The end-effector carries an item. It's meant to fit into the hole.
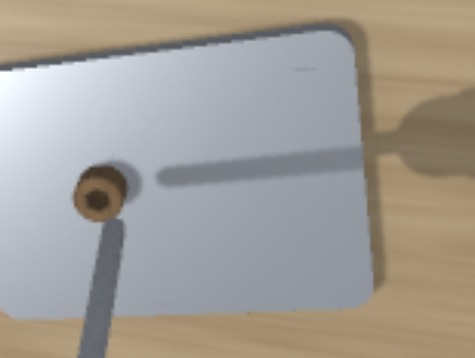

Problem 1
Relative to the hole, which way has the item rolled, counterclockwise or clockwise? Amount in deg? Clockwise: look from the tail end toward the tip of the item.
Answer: Can't tell exactly from this view: somewhere between 27° clockwise and 10° counterclockwise. I'd look again from closer, or from another side.

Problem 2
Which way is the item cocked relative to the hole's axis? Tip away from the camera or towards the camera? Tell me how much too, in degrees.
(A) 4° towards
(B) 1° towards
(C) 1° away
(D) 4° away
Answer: A

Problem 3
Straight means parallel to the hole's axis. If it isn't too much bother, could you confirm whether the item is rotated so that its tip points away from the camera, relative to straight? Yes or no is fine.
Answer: No

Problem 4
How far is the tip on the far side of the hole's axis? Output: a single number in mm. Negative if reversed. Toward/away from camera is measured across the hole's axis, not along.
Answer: -1.2

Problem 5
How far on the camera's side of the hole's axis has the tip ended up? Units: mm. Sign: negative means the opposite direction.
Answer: 1.2

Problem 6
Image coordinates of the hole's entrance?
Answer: x=97, y=201

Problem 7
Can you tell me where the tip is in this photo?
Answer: x=114, y=225

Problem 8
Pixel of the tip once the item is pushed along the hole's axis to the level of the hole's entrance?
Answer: x=121, y=203
